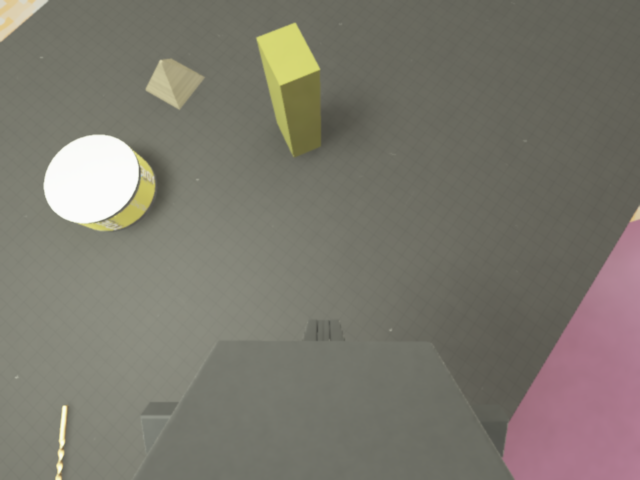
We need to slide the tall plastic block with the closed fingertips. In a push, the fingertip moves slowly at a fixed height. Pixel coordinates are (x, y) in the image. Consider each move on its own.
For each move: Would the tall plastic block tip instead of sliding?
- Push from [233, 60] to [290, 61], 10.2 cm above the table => Yes
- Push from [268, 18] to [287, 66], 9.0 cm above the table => Yes
